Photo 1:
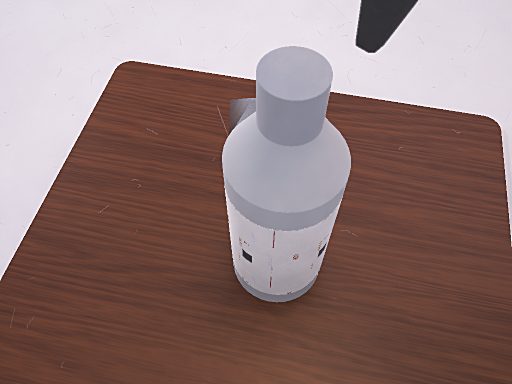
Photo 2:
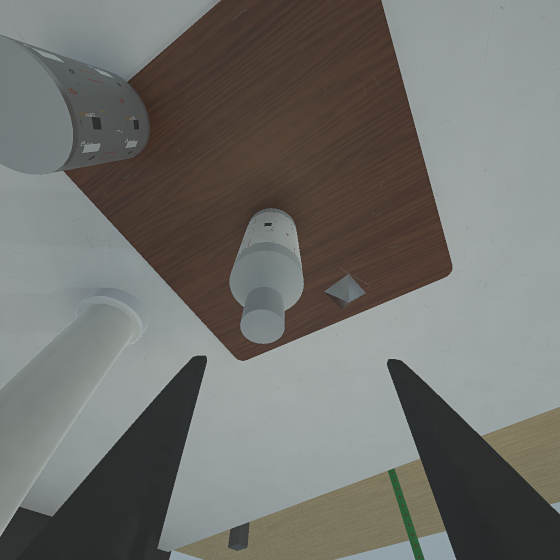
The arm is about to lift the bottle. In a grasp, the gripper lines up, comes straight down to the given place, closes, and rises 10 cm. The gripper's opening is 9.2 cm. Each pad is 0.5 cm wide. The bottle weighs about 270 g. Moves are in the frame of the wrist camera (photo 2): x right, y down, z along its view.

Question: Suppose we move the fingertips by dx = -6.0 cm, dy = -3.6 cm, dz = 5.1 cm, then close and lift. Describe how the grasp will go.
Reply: A finger hits the bottle on the way in.

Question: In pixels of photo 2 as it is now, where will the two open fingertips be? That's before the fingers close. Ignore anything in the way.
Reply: (143, 285) and (273, 287)

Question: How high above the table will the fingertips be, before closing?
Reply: 14.2 cm

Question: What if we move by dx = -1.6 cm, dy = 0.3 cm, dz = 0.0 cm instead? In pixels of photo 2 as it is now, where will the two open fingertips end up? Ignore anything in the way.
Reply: (175, 365) and (355, 368)

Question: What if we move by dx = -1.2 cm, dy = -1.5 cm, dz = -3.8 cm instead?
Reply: (145, 347) and (398, 352)

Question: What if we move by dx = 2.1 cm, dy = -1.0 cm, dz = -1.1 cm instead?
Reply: (244, 343) and (441, 347)

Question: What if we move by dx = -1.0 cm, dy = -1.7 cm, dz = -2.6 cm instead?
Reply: (163, 336) and (389, 340)
